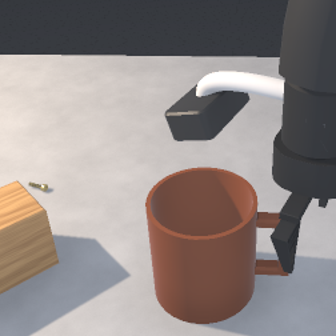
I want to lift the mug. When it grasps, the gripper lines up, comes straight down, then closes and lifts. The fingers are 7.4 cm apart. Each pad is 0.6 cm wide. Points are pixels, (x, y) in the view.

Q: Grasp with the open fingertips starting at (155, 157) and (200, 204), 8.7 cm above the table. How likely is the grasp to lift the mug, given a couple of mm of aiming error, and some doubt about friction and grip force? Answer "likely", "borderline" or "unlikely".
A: borderline
